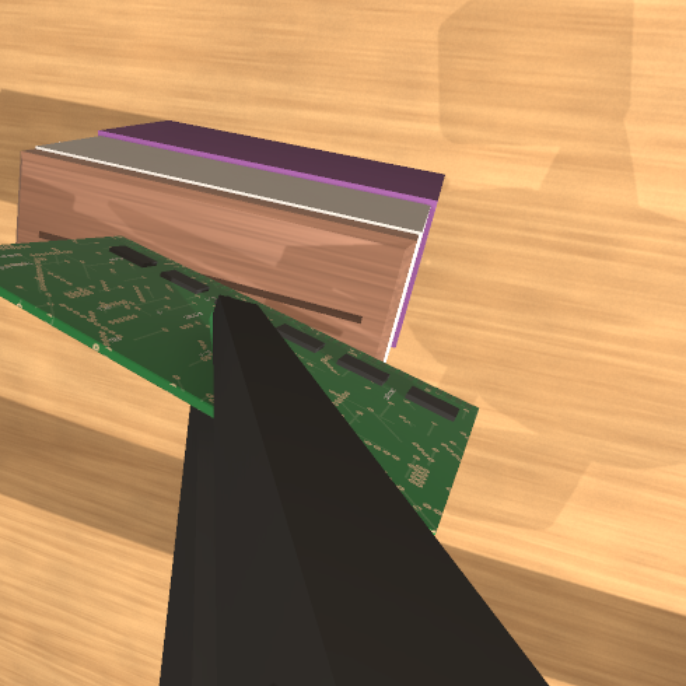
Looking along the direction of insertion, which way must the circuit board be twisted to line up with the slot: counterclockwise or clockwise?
counterclockwise
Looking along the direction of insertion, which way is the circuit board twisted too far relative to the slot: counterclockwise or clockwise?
clockwise
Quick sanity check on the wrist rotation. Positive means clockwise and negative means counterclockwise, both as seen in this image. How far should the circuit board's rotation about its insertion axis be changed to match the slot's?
-8.2°
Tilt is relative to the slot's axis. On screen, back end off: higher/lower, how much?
Higher, 8.7°
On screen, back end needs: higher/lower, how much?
Lower, 8.7°
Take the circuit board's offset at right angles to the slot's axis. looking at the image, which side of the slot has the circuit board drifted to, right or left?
right
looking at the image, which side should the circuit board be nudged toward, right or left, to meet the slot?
left
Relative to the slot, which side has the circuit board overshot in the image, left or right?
Right
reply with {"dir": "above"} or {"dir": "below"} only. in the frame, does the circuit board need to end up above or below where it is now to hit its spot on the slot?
{"dir": "above"}
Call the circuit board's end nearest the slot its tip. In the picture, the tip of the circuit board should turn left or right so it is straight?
left
